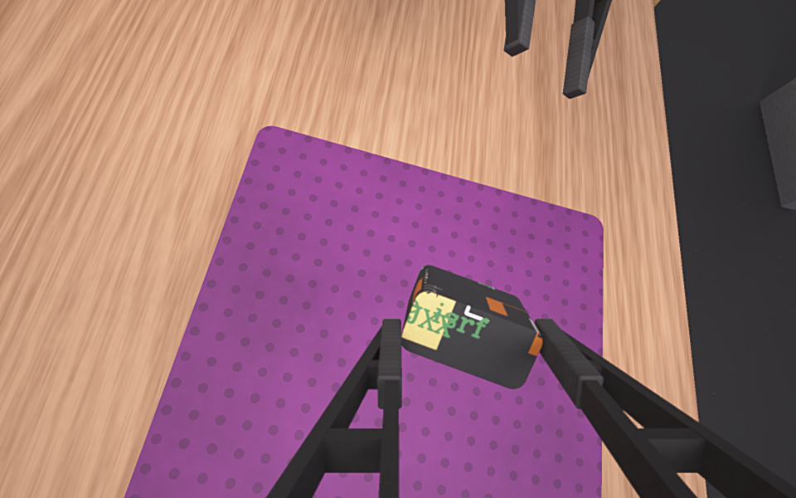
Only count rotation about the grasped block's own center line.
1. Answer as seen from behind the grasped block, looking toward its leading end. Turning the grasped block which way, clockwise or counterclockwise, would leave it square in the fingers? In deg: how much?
Counterclockwise, 19°
